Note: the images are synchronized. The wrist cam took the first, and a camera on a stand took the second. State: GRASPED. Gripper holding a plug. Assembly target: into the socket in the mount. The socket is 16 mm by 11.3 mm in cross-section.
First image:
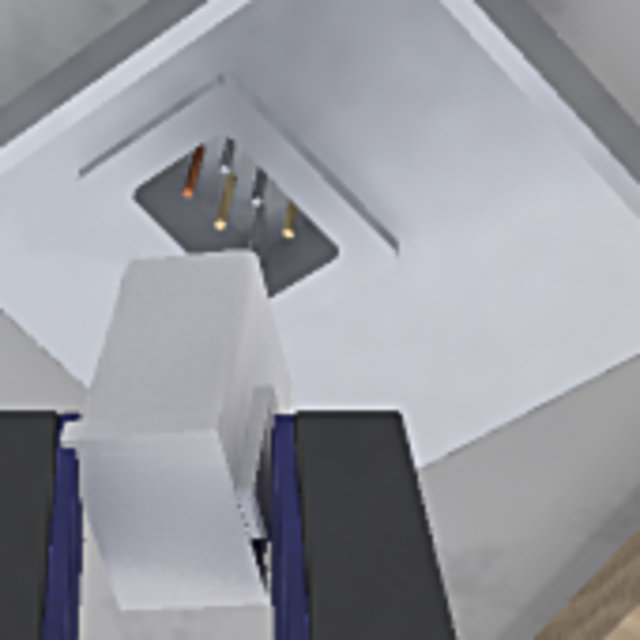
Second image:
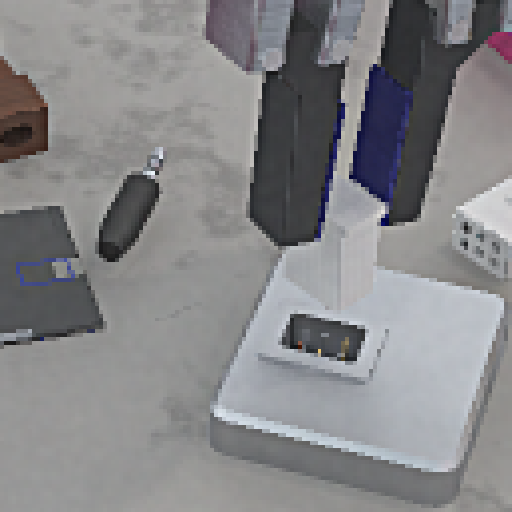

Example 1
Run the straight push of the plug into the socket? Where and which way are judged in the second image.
No. Turn the plug 29 degrees counterclockwise, as seen from its back end. Then guide it straight in.
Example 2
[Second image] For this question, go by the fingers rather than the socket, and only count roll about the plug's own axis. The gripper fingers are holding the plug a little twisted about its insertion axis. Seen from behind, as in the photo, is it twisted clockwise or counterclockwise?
Counterclockwise
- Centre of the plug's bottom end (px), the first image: [210, 329]
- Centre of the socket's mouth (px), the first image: [235, 223]
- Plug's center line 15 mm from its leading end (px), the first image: [181, 457]
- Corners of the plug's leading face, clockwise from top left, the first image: [122, 258], [255, 246], [296, 397], [168, 406]
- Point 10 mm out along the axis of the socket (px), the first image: [219, 296]
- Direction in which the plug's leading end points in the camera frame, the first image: [0.16, -0.55, 0.82]
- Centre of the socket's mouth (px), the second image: [323, 337]
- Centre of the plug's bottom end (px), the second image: [327, 283]
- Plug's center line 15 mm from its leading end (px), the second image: [332, 224]
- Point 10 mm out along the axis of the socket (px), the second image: [326, 299]
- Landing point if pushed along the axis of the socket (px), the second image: [322, 337]
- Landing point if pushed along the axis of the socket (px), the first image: [234, 222]
